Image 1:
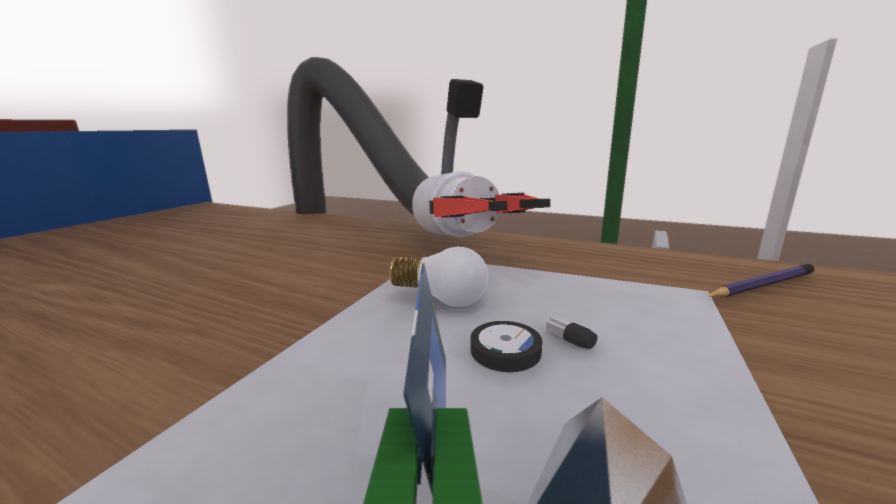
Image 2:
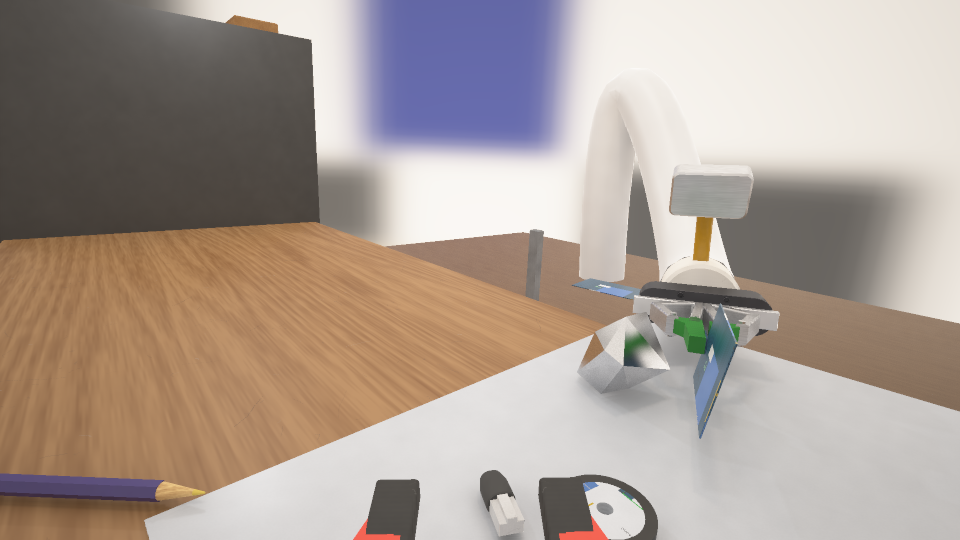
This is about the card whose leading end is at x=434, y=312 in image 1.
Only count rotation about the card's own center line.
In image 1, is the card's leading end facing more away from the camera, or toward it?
away

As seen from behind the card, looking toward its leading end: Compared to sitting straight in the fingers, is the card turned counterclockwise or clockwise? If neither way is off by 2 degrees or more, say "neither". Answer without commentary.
counterclockwise
